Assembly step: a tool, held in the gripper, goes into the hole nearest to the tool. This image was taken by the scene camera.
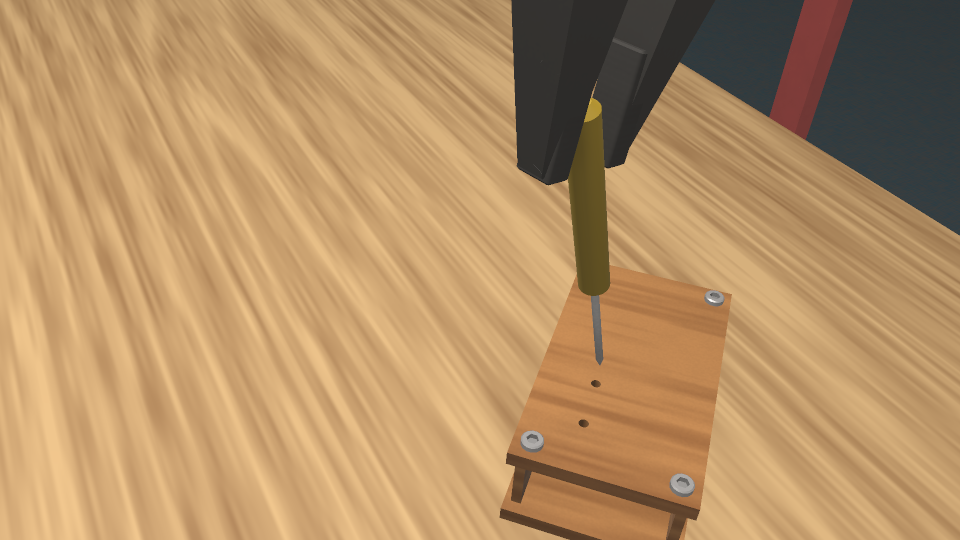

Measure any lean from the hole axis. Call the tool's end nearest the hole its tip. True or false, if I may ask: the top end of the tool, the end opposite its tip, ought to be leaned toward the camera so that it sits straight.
False
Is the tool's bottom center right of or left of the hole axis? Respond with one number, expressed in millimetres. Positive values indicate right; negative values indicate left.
0
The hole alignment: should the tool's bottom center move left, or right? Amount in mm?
0 mm
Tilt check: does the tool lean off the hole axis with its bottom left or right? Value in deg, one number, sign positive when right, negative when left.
+8
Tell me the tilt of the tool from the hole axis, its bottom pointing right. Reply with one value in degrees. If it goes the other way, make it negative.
+8
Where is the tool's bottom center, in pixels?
[599, 364]
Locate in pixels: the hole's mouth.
[595, 383]
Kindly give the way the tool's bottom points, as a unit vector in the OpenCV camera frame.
[0.15, 0.64, 0.75]
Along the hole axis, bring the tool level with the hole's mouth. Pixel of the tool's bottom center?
[596, 384]
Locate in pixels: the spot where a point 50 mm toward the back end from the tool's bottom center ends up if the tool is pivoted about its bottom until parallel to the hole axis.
[628, 224]
